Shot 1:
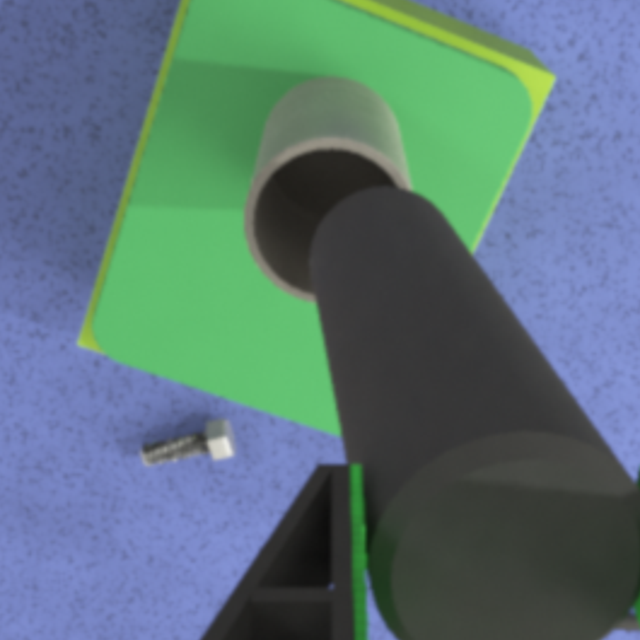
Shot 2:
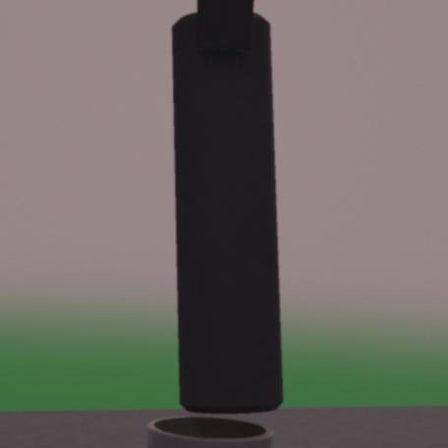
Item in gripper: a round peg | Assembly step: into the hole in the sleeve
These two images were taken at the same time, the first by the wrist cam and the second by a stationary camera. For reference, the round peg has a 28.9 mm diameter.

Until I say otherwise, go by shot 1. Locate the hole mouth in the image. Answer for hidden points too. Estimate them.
(330, 224)
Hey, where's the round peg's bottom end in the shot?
(382, 257)
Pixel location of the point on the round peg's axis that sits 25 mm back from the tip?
(399, 297)
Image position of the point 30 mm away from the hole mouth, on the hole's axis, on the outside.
(329, 281)
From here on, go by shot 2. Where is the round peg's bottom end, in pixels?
(231, 409)
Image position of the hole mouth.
(210, 427)
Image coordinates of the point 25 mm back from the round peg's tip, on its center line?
(229, 318)
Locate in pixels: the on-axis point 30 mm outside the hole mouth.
(215, 315)
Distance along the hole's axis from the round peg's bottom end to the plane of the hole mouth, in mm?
3.3 mm
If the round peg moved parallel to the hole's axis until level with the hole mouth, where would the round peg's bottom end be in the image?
(231, 421)
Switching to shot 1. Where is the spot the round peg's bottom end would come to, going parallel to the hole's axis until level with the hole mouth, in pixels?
(382, 251)
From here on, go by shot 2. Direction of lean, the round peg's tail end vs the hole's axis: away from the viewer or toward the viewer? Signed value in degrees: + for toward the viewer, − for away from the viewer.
-4
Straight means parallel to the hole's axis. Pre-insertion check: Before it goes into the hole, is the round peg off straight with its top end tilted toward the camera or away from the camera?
Its top end is tilted 4° away from the camera.
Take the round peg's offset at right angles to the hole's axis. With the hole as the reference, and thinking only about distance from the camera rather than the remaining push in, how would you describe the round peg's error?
Further from the camera than the target
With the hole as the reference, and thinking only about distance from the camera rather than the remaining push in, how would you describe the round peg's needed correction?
Closer to the camera
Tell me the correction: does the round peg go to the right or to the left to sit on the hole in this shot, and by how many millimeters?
To the left, 5.6 millimeters
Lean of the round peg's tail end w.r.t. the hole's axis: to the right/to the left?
left
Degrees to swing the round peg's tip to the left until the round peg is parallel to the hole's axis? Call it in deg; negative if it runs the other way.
4
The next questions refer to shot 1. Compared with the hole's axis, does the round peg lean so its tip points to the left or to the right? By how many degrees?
left, 5°
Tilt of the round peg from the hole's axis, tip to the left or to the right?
left
